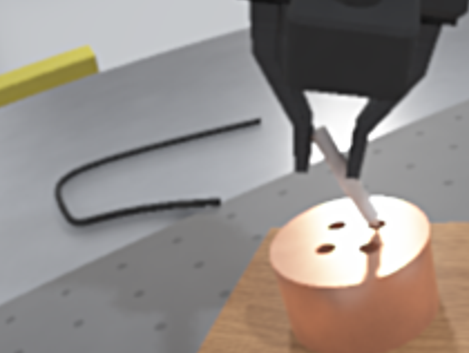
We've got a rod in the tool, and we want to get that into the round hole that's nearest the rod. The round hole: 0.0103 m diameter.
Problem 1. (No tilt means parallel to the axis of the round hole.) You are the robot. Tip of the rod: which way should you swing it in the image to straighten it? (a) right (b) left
b
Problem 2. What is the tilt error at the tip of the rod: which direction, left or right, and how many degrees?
Right, 20°
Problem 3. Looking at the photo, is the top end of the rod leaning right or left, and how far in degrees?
Left, 20°
